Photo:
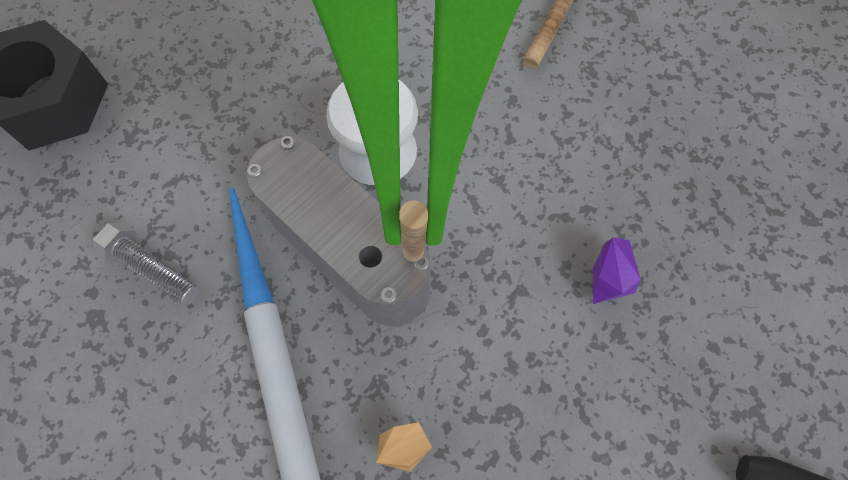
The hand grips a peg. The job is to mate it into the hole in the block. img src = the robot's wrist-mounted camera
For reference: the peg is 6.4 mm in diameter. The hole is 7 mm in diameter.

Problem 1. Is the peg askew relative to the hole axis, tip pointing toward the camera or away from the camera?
Away
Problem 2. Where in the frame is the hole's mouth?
[370, 256]
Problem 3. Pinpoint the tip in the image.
[413, 251]
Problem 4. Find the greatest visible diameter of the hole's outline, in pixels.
23 px
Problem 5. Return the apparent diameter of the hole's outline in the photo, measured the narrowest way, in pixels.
21 px
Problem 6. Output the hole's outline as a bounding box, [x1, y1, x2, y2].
[359, 245, 381, 267]
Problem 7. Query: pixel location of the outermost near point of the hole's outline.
[372, 267]
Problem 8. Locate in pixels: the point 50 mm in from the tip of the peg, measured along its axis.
[413, 217]
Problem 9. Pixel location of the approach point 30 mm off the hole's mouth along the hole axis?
[360, 216]
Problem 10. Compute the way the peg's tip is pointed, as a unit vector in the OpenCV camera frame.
[-0.02, 0.17, 0.99]
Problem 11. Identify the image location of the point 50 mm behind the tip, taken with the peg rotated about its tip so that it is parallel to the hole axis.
[407, 173]
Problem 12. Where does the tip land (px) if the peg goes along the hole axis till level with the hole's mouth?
[413, 254]
